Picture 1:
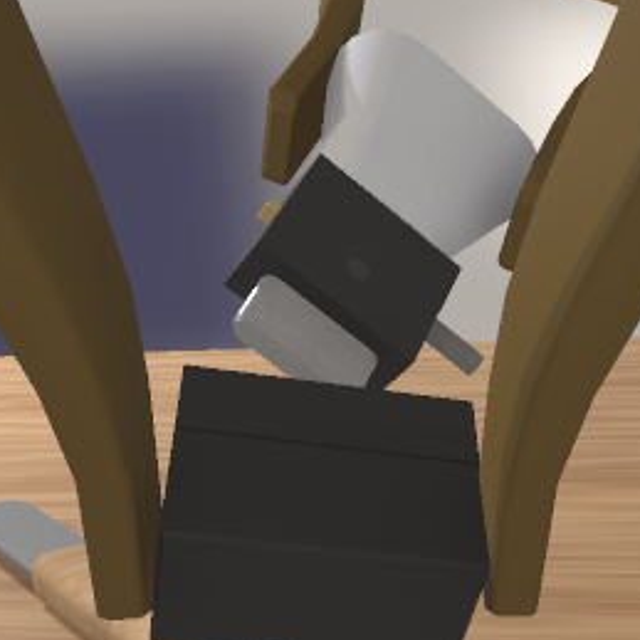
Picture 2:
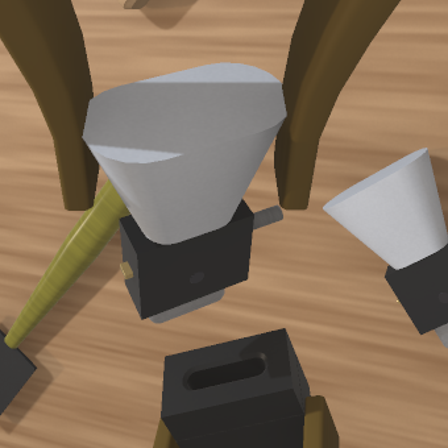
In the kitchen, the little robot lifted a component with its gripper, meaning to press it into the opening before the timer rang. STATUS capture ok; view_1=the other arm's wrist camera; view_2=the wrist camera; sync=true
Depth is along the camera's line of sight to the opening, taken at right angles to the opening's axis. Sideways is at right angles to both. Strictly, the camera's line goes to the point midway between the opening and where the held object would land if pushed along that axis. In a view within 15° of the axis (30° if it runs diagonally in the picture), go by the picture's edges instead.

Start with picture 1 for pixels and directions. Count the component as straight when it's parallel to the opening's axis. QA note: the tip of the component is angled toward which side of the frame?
Left
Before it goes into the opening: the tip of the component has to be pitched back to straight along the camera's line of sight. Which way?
Toward the lens
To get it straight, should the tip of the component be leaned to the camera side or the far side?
Lean it 5.0° to the camera side.
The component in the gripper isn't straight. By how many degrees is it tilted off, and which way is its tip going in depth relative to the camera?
5.0°, tip away from the camera
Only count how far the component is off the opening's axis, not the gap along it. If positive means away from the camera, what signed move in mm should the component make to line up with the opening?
-4.8 mm
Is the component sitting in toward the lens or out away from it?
out
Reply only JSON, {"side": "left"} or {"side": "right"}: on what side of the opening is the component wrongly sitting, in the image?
{"side": "left"}
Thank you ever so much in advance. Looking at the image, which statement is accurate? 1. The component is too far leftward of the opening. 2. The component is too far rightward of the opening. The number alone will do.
1
